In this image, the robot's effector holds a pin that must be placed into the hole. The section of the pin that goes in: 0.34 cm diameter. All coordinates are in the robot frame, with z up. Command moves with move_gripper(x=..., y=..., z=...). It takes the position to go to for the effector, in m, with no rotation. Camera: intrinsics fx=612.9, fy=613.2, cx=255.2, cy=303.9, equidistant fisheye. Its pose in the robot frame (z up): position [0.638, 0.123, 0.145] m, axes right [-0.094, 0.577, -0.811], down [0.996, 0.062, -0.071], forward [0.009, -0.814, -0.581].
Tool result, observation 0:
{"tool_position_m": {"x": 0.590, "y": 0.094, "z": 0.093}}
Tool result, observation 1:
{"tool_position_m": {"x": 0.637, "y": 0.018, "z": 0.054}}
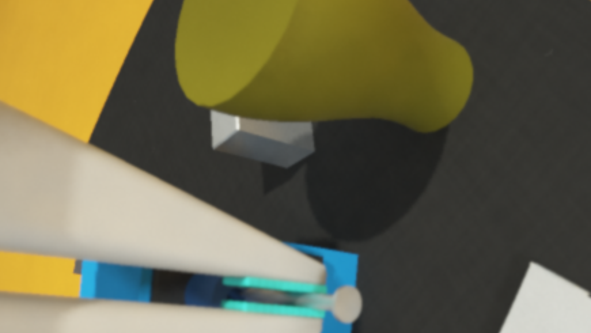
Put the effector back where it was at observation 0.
move_gripper(x=0.590, y=0.094, z=0.093)
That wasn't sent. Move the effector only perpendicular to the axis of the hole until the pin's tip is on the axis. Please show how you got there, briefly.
Now at {"x": 0.637, "y": 0.018, "z": 0.054}
Move by {"x": 0.001, "y": 0.000, "z": 0.000}
x: 0.637 + 0.001 = 0.638
y: 0.018 + 0.000 = 0.018
z: 0.054 + 0.000 = 0.054
Answer: move_gripper(x=0.638, y=0.018, z=0.054)
